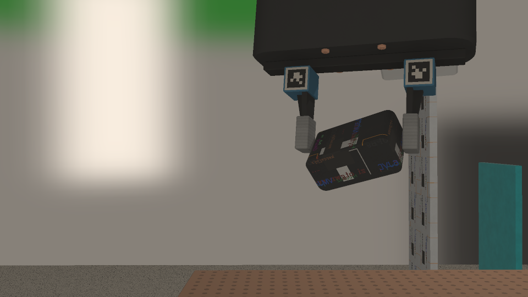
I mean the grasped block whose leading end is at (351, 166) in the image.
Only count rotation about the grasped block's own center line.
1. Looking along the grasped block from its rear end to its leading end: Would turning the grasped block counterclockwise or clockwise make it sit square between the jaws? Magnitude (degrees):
19° counterclockwise
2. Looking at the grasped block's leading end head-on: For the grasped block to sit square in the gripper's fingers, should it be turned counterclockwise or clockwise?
Clockwise
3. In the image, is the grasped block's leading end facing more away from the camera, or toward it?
Toward
